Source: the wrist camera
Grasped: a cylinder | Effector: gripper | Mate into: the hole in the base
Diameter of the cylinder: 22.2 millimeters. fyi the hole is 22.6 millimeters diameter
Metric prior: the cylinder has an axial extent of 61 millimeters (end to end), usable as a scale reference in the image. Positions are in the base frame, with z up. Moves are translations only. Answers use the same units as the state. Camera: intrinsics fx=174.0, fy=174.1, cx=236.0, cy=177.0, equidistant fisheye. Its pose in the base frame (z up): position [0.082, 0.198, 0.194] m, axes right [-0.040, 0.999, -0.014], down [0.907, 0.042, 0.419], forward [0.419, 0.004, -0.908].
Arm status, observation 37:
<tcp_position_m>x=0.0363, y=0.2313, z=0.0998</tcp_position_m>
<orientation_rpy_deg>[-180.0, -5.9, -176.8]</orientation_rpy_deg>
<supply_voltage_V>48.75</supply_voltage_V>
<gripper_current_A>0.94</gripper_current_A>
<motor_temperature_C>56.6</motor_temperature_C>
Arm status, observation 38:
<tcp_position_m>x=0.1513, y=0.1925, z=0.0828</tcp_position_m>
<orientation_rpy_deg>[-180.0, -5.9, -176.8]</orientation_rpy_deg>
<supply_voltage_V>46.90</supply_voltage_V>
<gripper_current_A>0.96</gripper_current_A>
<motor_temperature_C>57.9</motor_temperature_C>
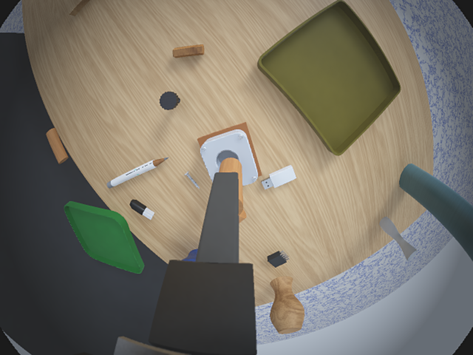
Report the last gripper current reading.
0.96 A
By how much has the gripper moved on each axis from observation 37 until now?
x=0.1150, y=-0.0388, z=-0.0170
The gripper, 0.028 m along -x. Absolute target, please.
x=0.1233, y=0.1925, z=0.0828
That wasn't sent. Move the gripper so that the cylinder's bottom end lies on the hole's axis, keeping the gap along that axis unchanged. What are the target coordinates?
x=0.1466, y=0.1881, z=0.0828
